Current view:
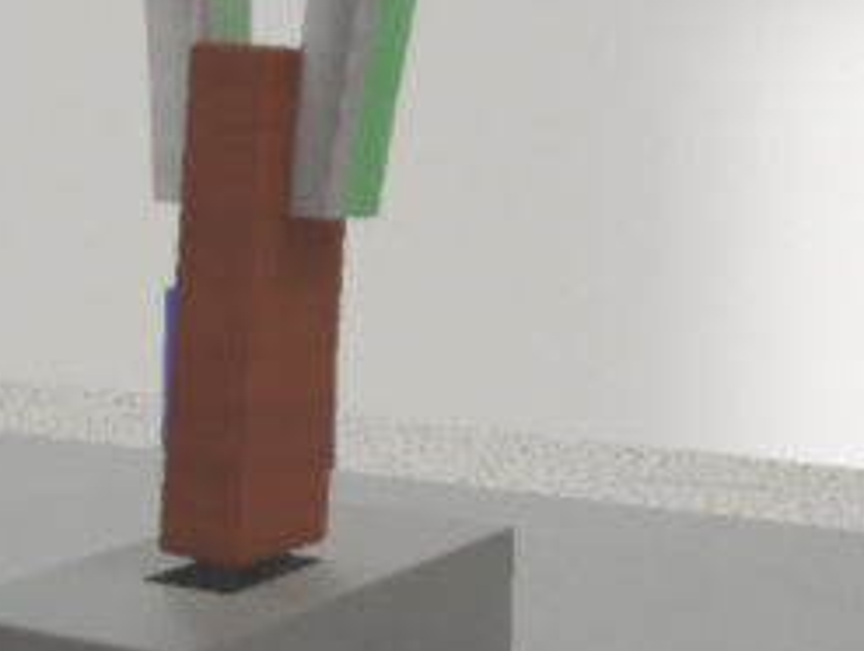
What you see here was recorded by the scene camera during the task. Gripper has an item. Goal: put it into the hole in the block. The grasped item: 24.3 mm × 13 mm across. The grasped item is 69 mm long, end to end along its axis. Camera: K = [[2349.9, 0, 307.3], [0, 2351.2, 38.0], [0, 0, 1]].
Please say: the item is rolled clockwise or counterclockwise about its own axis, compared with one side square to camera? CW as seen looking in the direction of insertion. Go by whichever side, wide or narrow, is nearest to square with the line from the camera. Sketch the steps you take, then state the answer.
Across its tip, its midline runs from (208, 541) to (279, 554)
Square to the camera, that would run from (202, 545) to (285, 550)
So it's rolled about 30° clockwise
=> Clockwise

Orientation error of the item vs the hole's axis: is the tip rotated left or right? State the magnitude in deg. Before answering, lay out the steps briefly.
Tip at (243, 548)
50 mm back along its center line: (266, 181)
If it were straight, that would be at (252, 181)
The difference has a component of 14.4 px right
At about 7.33 px/mm, that's 14.4 / 7.33 = 2.0 mm
Its back end leans asin(2.0 / 50) = 2° that way, so its tip points left
=> Left, 2°

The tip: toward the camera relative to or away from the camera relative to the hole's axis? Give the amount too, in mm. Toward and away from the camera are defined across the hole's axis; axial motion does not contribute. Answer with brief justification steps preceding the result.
Tip at (243, 548), hole at (235, 569)
Gap along the axis ≈ 2.9 mm
Pushed straight in, it lands at (243, 569)
Its miss has a component of 0.6 px away from the camera
Scale that way ≈ 1.7 px/mm
Offset = 0.6 / 1.7 = 0.4 mm
=> Away, 0.4 mm

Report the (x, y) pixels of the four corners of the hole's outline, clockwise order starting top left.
(137, 580), (240, 545), (328, 559), (229, 595)

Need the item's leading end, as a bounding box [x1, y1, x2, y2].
[163, 530, 320, 567]

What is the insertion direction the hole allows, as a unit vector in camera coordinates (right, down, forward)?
[-0.02, 1.00, 0.01]

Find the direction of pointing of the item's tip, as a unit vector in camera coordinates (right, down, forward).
[-0.06, 1.00, -0.02]

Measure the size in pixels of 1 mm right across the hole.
7.3

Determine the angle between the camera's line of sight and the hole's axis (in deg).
77°

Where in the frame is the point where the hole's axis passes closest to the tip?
(235, 548)

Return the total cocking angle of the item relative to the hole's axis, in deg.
3°
